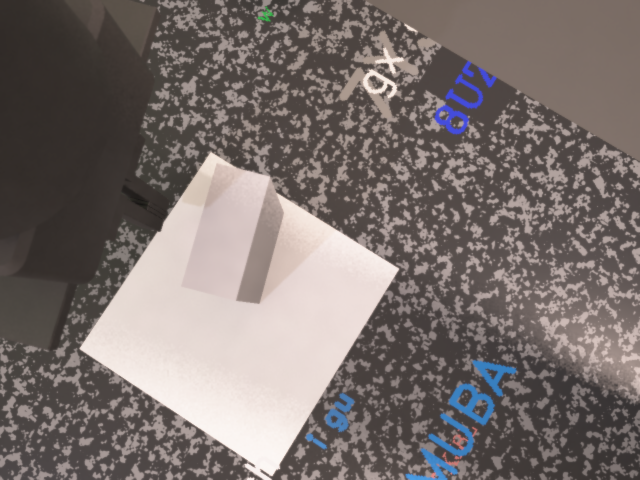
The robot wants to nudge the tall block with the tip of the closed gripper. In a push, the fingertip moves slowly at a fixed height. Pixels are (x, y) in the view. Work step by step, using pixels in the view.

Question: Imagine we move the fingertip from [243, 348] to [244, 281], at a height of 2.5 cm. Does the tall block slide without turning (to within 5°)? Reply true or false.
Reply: Center of mass: [241, 243]
The line of the push goes through the center of mass.
That leaves almost no lever to turn it.
Answer: true
